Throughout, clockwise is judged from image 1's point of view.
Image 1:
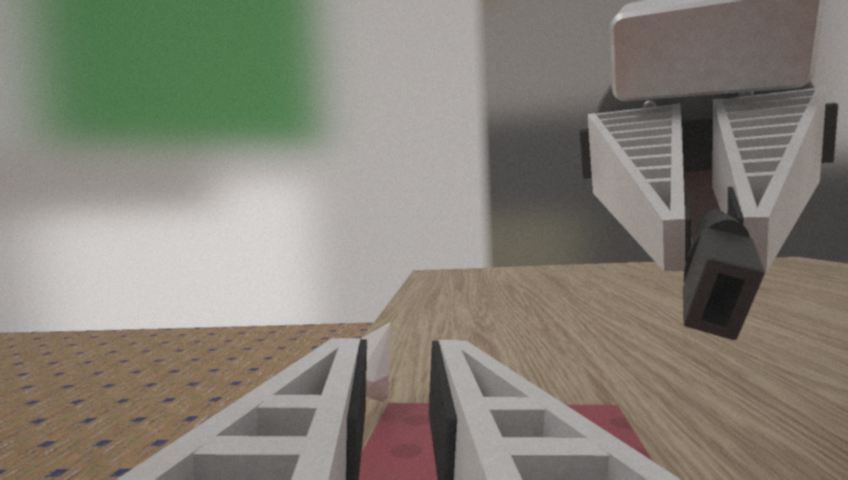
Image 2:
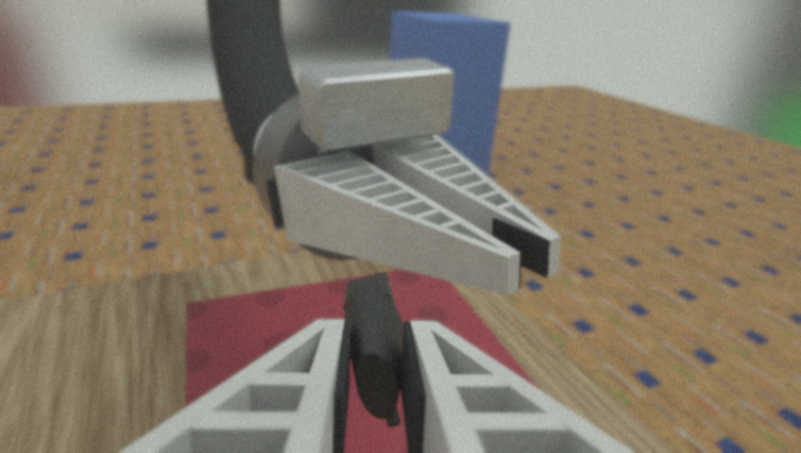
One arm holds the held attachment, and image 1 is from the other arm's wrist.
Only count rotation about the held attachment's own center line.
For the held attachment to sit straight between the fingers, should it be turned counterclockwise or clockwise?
counterclockwise
